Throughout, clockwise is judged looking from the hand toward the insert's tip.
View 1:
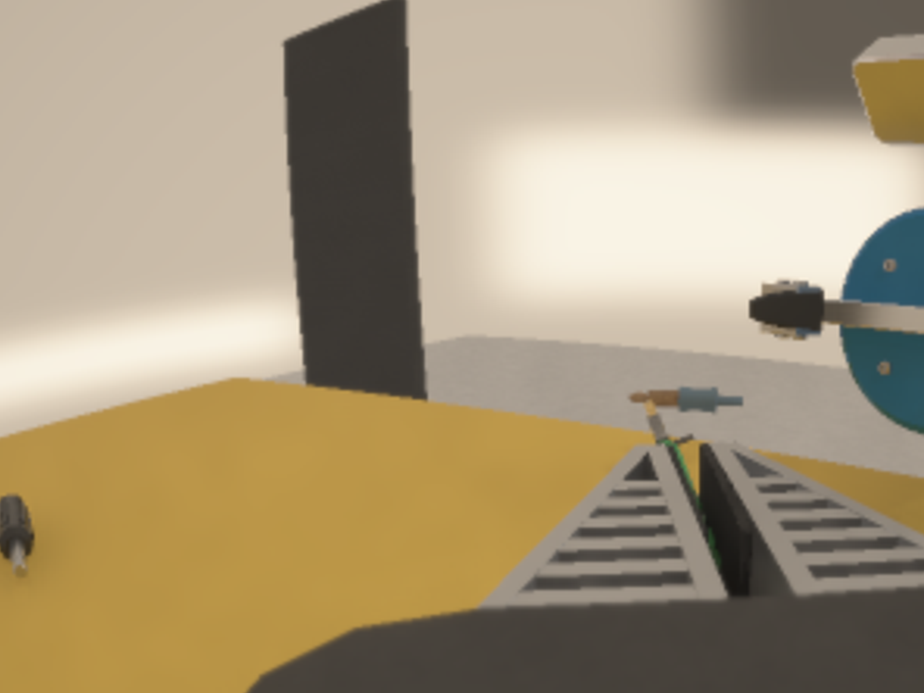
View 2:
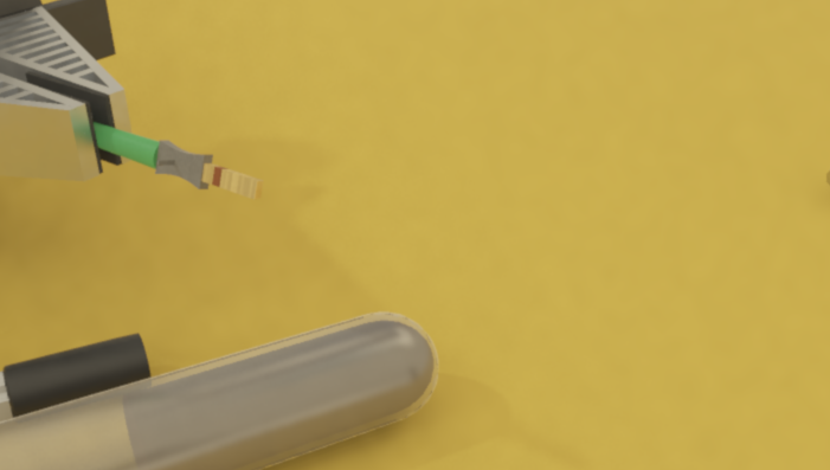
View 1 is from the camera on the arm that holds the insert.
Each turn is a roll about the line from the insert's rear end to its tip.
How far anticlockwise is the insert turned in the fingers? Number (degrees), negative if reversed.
+21
